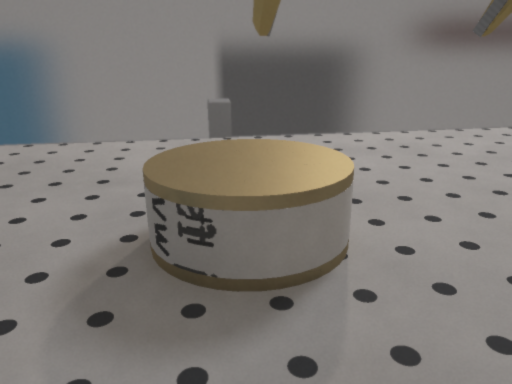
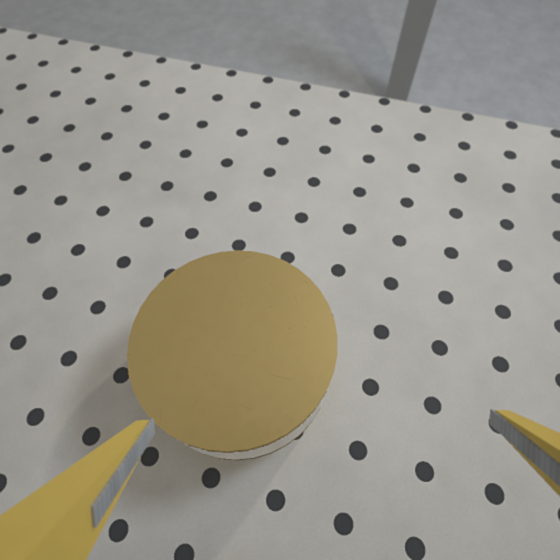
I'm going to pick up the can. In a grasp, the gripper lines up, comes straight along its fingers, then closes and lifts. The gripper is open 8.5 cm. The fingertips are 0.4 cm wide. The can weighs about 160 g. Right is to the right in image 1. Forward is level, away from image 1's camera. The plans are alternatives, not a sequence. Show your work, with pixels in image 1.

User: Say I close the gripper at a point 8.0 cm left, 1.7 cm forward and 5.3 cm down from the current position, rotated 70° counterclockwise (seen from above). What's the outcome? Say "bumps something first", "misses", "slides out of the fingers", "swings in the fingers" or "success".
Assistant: Open fingertips: (170, 152) and (145, 220)
Their height above the table: 3.0 cm
Way in: clear.
The fingers overlap it by 0.7 cm from their tips.
They meet a corner or a slope.
That's too steep for friction to hold.
Answer: slides out of the fingers

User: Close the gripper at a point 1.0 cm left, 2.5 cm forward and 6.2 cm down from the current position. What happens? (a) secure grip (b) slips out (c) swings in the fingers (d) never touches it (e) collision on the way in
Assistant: Open fingertips: (237, 208) and (403, 177)
Their height above the table: 2.1 cm
Way in: a finger hits the can at (249, 182).
Answer: e
